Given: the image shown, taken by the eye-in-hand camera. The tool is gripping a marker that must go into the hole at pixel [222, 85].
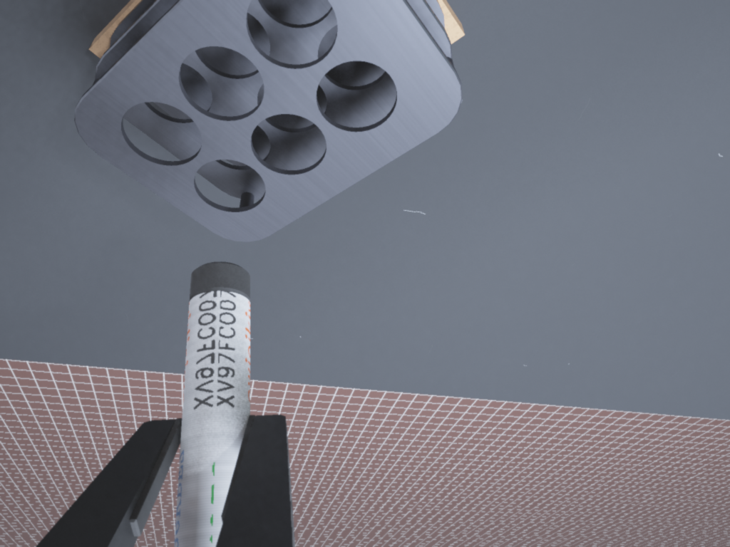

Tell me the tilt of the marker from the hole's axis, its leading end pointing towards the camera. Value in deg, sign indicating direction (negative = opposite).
+8

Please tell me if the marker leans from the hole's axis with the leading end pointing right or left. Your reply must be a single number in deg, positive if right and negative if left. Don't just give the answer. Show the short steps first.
Leading end at (221, 274)
50 mm back along its center line: (214, 479)
If it were straight, that would be at (188, 469)
The difference has a component of 29.5 px right
At about 5.02 px/mm, that's 29.5 / 5.02 = 5.9 mm
Its tail end leans asin(5.9 / 50) = 7° that way, so its leading end points left
Final answer: -7

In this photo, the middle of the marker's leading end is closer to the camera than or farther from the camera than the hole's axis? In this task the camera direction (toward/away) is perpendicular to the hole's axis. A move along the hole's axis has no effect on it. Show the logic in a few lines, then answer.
Leading end at (221, 274), hole at (222, 85)
Gap along the axis ≈ 43.8 mm
Pushed straight in, it lands at (239, 163)
Its miss has a component of 70.3 px farther from the camera
Scale that way ≈ 2.82 px/mm
Offset = 70.3 / 2.82 = 24.9 mm
Final answer: farther

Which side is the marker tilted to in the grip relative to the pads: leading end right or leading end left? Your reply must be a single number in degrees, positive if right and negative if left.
-4
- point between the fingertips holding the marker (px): (217, 423)
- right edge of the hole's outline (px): (263, 97)
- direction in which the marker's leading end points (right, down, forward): [-0.10, -0.87, 0.49]
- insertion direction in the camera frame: [-0.03, -0.78, 0.63]
